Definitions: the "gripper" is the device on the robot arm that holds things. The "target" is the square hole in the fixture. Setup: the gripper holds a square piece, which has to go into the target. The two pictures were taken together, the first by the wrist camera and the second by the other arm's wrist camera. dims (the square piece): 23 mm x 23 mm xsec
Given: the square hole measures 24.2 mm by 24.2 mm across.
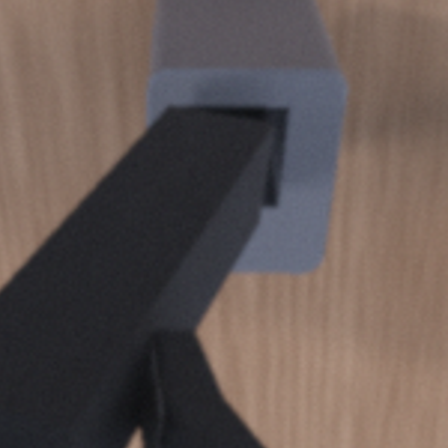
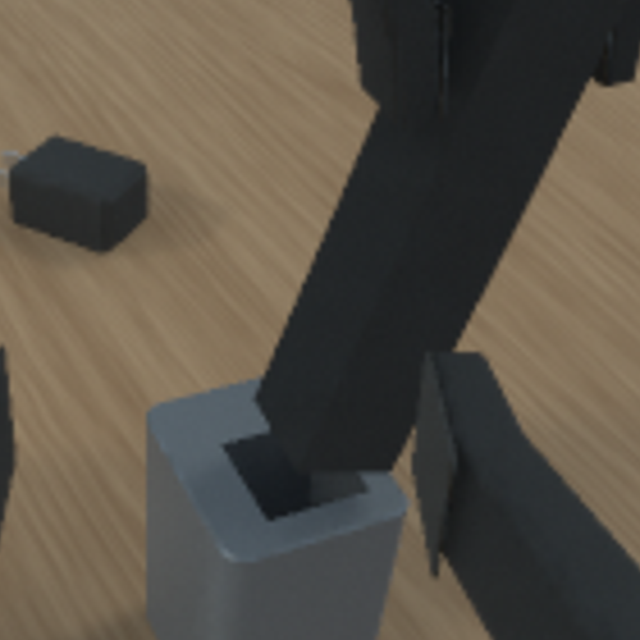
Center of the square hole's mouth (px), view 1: (229, 158)
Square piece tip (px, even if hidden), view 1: (216, 162)
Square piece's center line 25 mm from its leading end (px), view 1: (180, 212)
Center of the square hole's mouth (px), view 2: (294, 467)
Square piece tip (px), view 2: (319, 440)
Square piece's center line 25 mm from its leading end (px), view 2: (365, 343)
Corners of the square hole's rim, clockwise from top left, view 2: (220, 444), (319, 417), (370, 490), (267, 521)
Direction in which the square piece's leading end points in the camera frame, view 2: [-0.33, 0.77, 0.54]
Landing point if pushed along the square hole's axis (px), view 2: (315, 473)
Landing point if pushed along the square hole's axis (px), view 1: (215, 145)
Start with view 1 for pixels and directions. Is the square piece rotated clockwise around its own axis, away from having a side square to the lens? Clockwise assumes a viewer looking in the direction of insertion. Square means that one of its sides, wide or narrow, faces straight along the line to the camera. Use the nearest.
No
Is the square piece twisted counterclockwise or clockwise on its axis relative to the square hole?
Clockwise
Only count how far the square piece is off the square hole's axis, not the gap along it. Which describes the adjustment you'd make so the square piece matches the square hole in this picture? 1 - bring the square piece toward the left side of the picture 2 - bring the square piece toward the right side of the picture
2
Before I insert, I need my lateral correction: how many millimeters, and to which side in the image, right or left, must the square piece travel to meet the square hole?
2.9 mm, right
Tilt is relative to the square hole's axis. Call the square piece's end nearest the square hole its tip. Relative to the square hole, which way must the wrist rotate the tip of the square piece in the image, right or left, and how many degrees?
Left, 18 degrees
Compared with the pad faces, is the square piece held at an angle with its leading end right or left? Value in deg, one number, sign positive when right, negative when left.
24
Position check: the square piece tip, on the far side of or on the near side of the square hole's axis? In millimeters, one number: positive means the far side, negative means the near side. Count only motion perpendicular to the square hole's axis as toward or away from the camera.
-3.5
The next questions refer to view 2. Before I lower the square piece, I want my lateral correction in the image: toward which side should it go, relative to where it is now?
The left.
